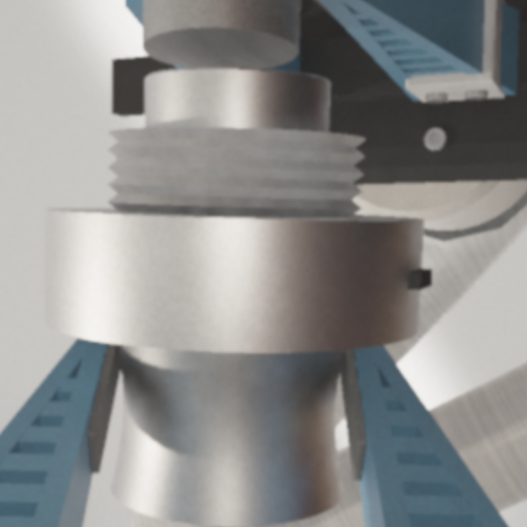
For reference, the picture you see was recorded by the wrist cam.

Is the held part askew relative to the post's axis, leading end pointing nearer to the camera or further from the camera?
nearer

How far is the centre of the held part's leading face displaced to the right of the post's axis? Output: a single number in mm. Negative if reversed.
3

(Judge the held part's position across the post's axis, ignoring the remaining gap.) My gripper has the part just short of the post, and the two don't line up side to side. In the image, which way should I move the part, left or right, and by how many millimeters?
Left, 3 mm

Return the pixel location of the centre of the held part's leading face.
[238, 79]

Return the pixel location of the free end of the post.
[220, 51]

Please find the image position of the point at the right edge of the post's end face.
[298, 53]

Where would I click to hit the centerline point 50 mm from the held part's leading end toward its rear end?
[229, 401]

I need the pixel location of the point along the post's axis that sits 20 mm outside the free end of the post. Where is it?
[217, 183]

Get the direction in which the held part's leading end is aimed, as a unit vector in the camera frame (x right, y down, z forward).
[0.03, -0.99, -0.15]

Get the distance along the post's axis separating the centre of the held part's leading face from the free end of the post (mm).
4 mm

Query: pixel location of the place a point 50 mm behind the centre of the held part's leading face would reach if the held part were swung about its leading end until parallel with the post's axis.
[229, 407]

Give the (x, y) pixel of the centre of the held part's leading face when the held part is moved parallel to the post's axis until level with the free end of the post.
[238, 51]
